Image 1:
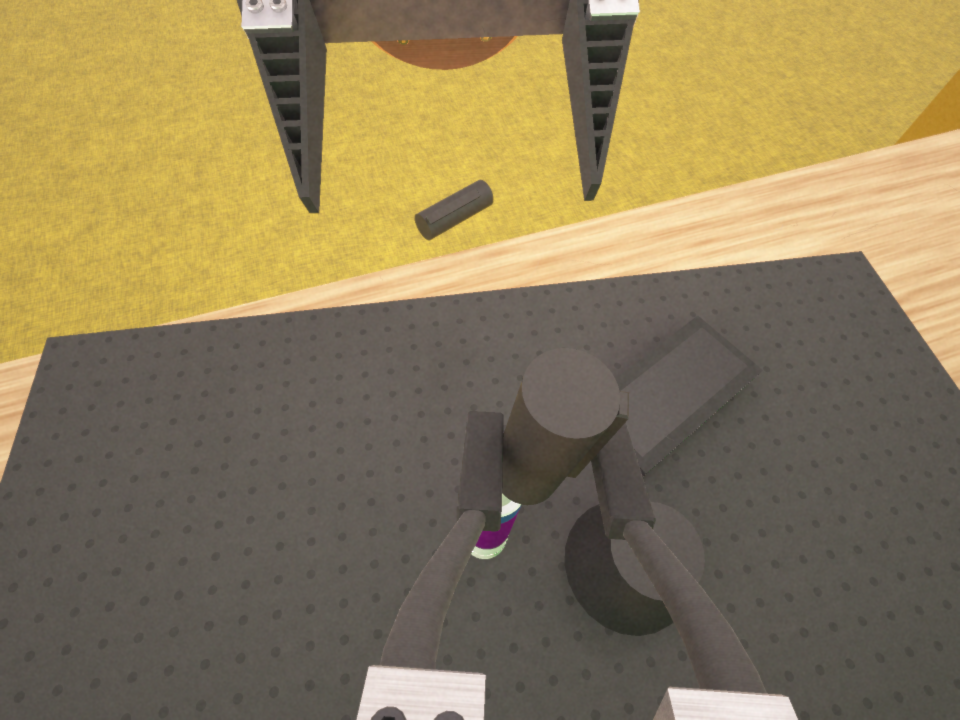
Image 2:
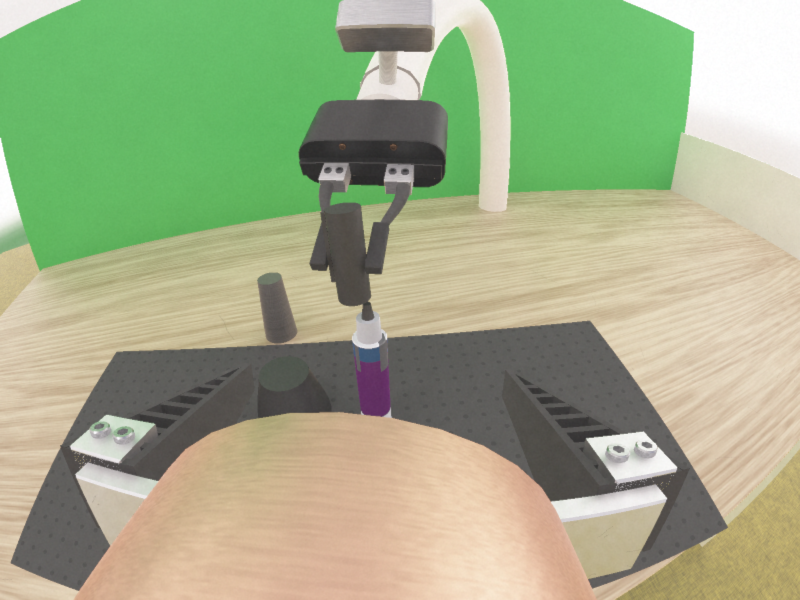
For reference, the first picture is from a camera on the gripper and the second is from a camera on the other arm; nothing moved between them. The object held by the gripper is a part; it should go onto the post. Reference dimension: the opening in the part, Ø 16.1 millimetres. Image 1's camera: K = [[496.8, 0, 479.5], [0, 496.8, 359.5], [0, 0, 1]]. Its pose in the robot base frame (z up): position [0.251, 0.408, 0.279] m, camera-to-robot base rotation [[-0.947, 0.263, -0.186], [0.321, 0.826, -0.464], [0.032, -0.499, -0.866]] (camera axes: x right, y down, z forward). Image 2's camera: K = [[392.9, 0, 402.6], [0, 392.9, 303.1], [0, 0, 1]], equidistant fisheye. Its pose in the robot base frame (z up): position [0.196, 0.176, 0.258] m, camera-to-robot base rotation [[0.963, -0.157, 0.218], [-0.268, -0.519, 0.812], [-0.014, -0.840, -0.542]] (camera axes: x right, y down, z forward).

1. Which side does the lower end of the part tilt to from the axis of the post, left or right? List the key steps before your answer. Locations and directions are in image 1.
Lower end at [525, 471]
50 mm back along its center line: [565, 402]
If it were straight, that would be at [552, 398]
The difference has a component of 12.7 px right
At about 4.91 px/mm, that's 12.7 / 4.91 = 2.6 mm
Its back end leans asin(2.6 / 50) = 3° that way, so its lower end points left
Final answer: left

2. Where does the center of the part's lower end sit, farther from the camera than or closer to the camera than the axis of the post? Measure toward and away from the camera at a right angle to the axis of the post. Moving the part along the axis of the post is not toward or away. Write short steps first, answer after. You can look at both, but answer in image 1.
Image 1: lower end at [525, 471], post at [499, 461]
Image 2: lower end at [354, 297], post at [366, 303]
Let g be the gap along the axis, d the offset away from image 1's camera, and s the offset to the right in image 1
s ≈ 8.2 mm
In image 1 it looks -1.2 mm out along the axis: 0.32 g + 0.94 d - 0.08 s = -1.2
In image 2 it looks 3.9 mm out along the axis: 0.84 g - 0.48 d + 0.25 s = 3.9
Solving: g = 1.6 mm, d = -1.1 mm
Final answer: closer
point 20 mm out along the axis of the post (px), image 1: [504, 437]
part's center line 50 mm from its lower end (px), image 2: [343, 217]
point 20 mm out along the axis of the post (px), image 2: [364, 273]
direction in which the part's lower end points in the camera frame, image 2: [0.06, 0.85, 0.52]
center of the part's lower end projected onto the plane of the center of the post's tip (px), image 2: [355, 300]
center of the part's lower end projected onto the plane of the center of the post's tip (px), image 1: [525, 473]

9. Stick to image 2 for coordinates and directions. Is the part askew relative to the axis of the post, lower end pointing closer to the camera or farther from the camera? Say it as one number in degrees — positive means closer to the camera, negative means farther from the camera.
1
